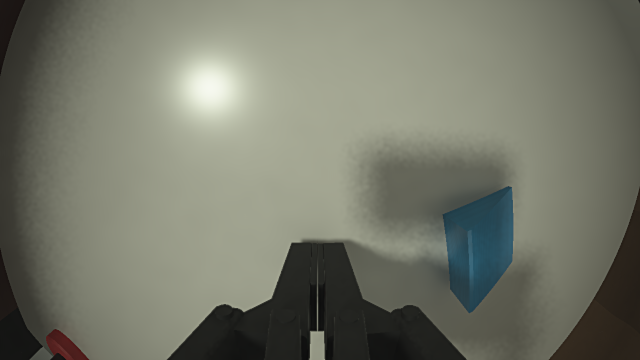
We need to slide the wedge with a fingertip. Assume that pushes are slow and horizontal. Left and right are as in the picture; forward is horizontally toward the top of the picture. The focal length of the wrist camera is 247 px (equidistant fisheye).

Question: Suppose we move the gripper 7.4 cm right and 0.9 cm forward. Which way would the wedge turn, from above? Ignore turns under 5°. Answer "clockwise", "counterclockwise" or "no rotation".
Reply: clockwise

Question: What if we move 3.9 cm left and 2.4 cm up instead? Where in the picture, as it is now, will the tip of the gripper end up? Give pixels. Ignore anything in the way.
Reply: (208, 292)

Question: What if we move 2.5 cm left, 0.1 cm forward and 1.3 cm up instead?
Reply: (251, 277)

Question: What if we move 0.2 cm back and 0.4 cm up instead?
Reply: (317, 273)
